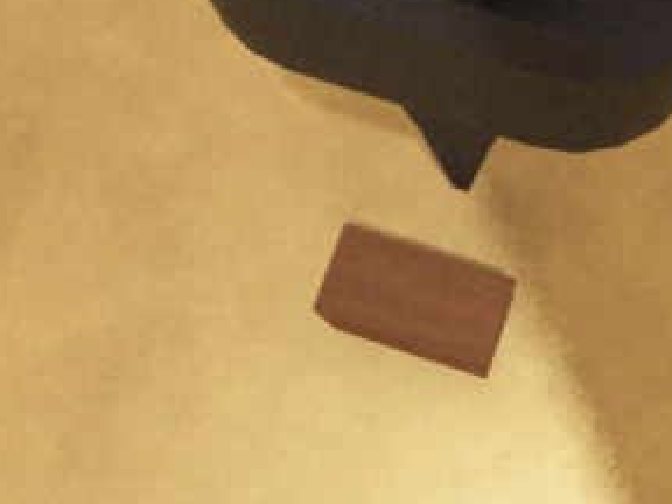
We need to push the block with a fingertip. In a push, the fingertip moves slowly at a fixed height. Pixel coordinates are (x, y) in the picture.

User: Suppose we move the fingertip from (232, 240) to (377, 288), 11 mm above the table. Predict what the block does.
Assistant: It slides along with almost no turn.
